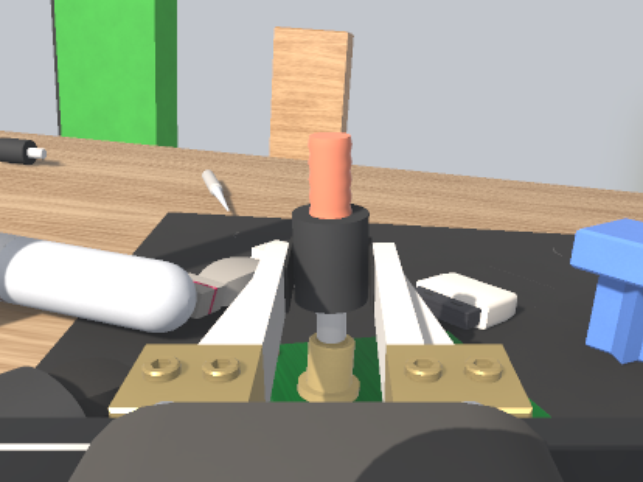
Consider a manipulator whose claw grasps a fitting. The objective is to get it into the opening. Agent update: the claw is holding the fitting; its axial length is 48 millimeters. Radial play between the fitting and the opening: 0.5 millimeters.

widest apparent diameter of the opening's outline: 33 px
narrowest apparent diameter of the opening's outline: 14 px
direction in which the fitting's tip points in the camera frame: [0.00, 0.93, 0.36]

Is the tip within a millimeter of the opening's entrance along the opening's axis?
yes
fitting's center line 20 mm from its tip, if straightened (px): (337, 256)

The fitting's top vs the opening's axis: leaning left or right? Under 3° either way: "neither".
left

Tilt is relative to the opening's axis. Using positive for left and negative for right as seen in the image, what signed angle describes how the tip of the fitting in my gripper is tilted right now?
-4°
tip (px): (331, 336)
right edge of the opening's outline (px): (348, 340)
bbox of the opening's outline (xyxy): [315, 332, 348, 346]
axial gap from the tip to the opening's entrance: 0.5 mm
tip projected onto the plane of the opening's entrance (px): (331, 338)

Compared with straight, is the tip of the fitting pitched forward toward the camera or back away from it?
The tip is pitched back away from the camera.

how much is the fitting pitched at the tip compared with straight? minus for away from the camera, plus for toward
-4°
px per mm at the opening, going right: 4.2

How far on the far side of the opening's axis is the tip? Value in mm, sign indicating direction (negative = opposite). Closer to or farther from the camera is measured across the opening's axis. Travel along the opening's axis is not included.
0.4
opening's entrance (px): (332, 339)
